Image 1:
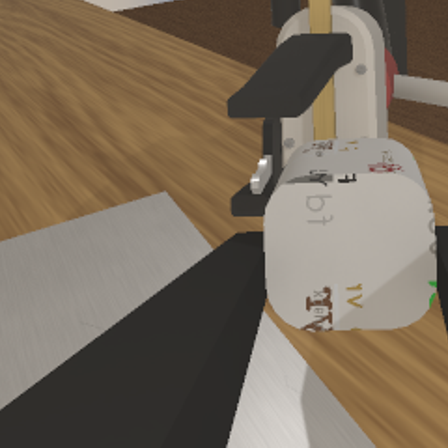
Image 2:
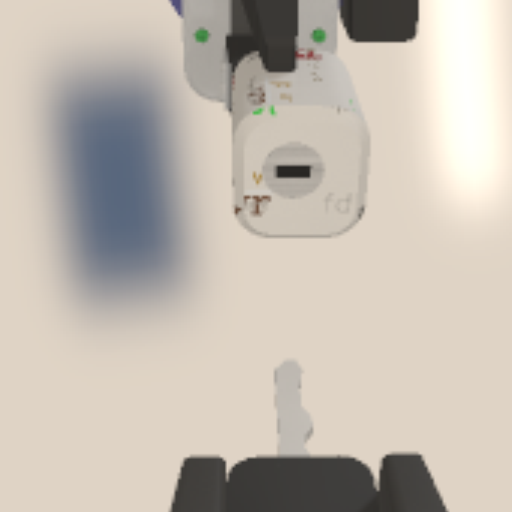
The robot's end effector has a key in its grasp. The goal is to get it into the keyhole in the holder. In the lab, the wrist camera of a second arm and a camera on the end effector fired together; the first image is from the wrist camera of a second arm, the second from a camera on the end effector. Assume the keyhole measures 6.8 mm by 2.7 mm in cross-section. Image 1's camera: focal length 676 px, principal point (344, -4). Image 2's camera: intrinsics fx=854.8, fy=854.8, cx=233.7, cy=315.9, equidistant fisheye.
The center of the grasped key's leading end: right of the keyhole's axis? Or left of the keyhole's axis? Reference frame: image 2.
Left

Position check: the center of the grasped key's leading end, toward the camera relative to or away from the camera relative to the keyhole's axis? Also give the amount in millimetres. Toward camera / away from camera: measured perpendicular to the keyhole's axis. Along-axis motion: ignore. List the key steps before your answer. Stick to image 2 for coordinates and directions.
Image 2: tip at (290, 363), keyhole at (293, 171)
Image 1: tip at (254, 185), keyhole at (361, 204)
Let g be the gap along the axis, d the offset away from image 2's camera, and s the offset to the right in image 2
s ≈ -4.6 mm
In image 2 it looks 36.0 mm out along the axis: 0.47 g + 0.88 d + 0.03 s = 36.0
In image 1 it looks -28.0 mm across the axis (right is positive): -1.0 d + 0.09 s = -28.0
Solving: g = 25.2 mm, d = 27.6 mm
Final answer: Away, 27.6 mm

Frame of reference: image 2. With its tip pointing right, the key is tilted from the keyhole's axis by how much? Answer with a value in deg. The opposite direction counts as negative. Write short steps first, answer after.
Tip at (290, 363)
30 mm back along its center line: (300, 481)
If it were straight, that would be at (300, 481)
The difference has a component of 0.0 px left
At about 6.06 px/mm, that's 0.0 / 6.06 = 0.0 mm
Its tail end leans asin(0.0 / 30) = 0° that way
Final answer: 0

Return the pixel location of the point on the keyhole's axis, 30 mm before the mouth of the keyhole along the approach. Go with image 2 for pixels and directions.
(304, 255)

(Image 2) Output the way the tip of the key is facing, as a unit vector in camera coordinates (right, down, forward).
[-0.01, -0.61, 0.79]

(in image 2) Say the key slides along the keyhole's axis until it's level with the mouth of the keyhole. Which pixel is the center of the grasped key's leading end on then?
(283, 287)

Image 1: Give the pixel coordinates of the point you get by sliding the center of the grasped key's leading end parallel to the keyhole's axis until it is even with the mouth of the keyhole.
(237, 213)
